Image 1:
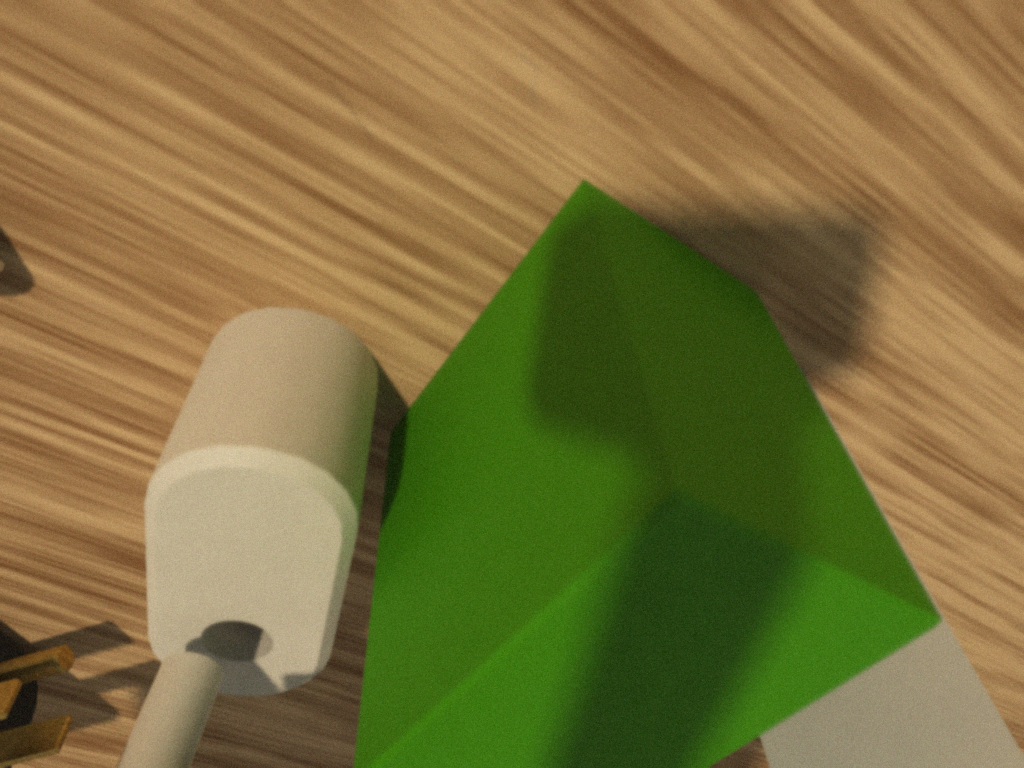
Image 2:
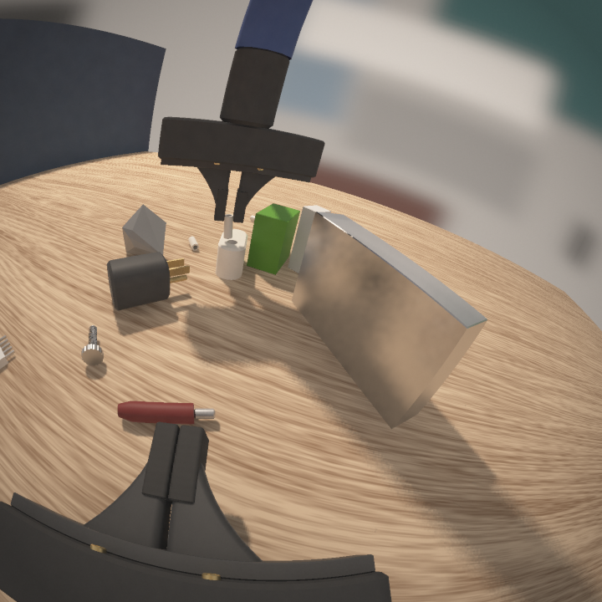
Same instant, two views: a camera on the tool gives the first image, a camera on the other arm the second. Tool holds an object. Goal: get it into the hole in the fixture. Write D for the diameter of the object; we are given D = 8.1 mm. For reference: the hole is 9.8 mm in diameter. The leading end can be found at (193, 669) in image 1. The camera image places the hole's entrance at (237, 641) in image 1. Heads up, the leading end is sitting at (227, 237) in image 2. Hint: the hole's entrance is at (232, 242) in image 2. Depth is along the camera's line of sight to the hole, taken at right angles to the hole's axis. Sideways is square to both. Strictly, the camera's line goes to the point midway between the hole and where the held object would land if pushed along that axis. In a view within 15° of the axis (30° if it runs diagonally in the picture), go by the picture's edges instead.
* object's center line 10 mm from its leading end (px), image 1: (163, 741)
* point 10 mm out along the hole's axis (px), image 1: (219, 709)
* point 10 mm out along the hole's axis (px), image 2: (233, 231)
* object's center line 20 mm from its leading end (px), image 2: (228, 216)
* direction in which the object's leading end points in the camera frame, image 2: [-0.15, 0.81, 0.56]
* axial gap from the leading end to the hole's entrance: 4.3 mm
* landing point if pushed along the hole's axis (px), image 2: (227, 241)
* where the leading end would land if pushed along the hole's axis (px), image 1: (201, 640)

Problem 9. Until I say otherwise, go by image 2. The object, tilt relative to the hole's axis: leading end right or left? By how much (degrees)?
right, 5 deg

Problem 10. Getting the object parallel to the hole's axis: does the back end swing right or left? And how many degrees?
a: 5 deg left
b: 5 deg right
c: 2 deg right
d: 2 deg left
b

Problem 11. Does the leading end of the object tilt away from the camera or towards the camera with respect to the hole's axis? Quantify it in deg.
0 deg

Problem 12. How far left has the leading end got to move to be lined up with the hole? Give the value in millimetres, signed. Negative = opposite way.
-4.7

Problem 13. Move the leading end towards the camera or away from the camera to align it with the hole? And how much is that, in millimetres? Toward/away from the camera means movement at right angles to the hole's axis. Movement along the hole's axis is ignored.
away, 0.4 mm

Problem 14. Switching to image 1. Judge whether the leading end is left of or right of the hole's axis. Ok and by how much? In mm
left, 4.6 mm

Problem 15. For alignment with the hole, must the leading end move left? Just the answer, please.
no
